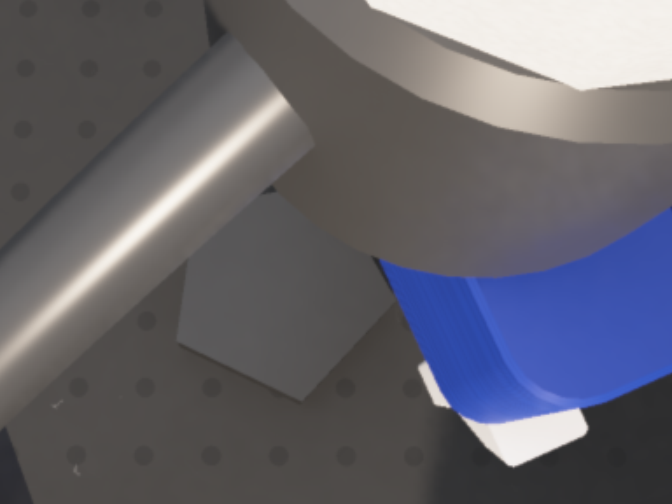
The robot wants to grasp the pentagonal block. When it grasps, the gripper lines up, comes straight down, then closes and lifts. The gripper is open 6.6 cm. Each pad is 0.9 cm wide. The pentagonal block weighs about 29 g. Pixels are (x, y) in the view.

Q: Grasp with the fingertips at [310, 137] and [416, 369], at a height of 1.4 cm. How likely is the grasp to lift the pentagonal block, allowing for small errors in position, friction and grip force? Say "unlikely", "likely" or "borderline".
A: borderline
